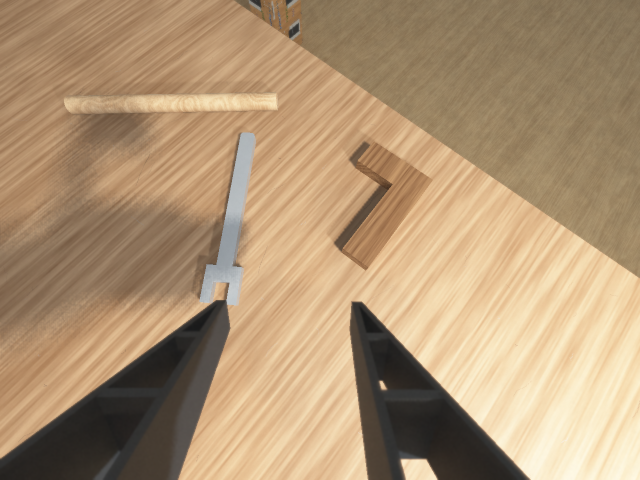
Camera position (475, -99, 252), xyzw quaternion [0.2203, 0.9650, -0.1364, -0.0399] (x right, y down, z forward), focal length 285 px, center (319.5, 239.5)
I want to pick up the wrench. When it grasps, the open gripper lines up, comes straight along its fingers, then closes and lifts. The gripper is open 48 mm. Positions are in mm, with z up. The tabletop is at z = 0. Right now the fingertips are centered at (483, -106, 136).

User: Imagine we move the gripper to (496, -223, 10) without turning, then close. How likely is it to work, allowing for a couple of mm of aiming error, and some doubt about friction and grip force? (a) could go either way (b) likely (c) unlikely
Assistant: b
